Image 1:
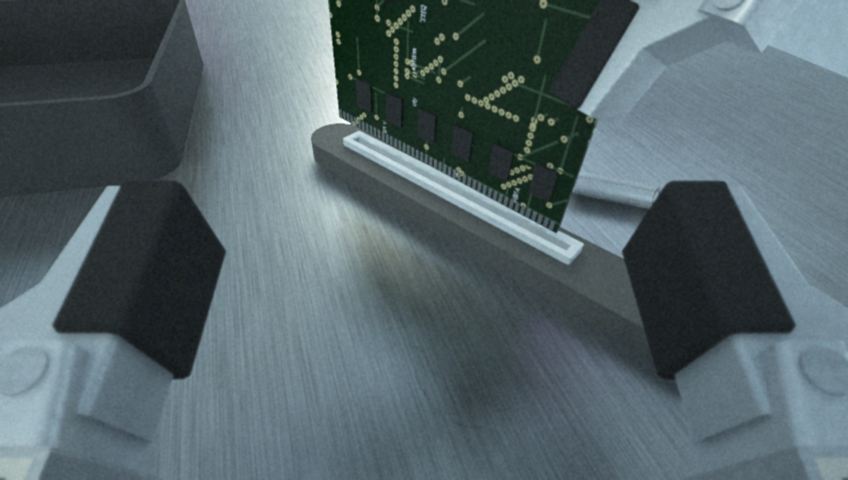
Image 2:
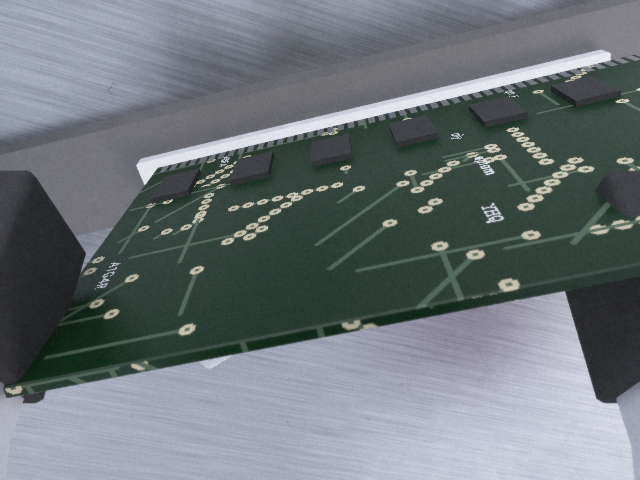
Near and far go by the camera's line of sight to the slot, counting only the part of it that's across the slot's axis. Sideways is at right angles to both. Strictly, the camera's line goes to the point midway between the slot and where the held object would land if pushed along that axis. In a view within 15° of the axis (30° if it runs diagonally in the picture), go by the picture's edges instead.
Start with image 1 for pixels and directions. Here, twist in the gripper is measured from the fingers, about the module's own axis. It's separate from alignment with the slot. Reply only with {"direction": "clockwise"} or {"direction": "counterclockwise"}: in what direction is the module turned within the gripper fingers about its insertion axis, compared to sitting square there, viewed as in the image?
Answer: {"direction": "counterclockwise"}
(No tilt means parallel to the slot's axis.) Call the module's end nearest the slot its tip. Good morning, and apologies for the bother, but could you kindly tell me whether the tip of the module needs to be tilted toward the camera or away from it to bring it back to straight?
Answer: Toward
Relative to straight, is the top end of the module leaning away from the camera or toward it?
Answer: It leans 3 degrees toward the camera.
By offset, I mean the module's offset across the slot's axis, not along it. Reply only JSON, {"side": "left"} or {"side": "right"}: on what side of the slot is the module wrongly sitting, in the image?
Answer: {"side": "left"}
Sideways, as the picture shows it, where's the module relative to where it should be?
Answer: Too far left
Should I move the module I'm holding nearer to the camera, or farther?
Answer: I should move it farther.
